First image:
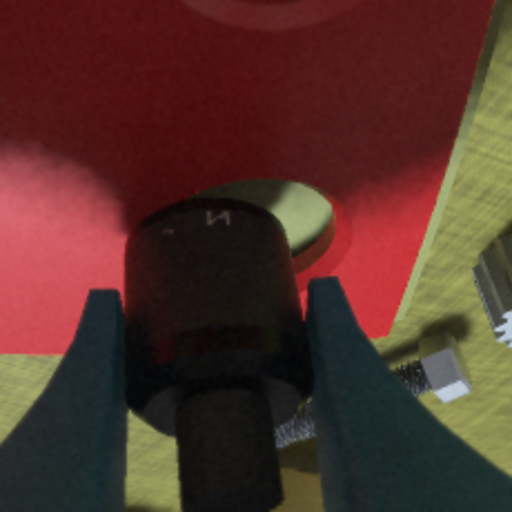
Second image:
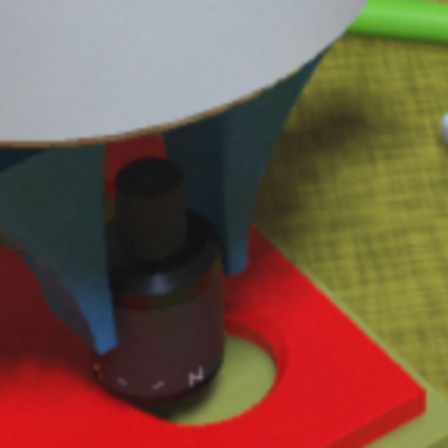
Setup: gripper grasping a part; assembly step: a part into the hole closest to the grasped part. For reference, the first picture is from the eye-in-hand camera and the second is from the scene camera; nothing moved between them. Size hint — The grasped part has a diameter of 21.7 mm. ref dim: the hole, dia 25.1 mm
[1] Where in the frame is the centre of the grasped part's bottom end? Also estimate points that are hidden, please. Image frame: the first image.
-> (205, 239)
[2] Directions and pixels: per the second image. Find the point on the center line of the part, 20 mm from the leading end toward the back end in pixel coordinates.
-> (154, 270)
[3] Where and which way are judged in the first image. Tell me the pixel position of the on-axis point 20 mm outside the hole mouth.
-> (268, 372)
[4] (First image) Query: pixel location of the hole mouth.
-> (249, 249)
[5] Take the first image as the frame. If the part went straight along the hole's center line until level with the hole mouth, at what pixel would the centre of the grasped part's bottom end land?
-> (205, 238)
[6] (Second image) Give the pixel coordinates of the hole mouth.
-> (201, 360)
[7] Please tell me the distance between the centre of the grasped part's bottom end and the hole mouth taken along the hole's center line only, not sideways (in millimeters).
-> 0.1
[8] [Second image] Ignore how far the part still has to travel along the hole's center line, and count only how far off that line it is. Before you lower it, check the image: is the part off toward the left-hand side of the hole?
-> Yes
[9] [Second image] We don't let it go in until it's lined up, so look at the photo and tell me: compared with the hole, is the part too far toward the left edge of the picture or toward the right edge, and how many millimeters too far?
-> Toward the left edge, 6.9 mm
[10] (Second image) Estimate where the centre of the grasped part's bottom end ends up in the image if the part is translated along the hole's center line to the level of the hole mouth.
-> (159, 367)
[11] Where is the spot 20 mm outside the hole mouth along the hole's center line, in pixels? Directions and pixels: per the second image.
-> (197, 264)
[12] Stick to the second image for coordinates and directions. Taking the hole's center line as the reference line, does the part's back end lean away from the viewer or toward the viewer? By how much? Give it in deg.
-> 0 deg
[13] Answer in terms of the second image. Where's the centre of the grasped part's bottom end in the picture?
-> (159, 366)
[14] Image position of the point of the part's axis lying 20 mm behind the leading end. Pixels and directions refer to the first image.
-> (218, 365)
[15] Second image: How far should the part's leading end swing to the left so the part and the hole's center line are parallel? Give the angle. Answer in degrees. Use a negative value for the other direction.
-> 0
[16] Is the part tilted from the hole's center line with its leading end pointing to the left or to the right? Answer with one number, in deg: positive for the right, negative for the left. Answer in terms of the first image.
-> 0
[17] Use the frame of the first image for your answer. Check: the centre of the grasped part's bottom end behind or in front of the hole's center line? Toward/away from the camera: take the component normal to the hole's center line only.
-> In front
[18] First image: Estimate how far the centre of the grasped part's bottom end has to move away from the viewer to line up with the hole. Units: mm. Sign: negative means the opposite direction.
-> +3.7
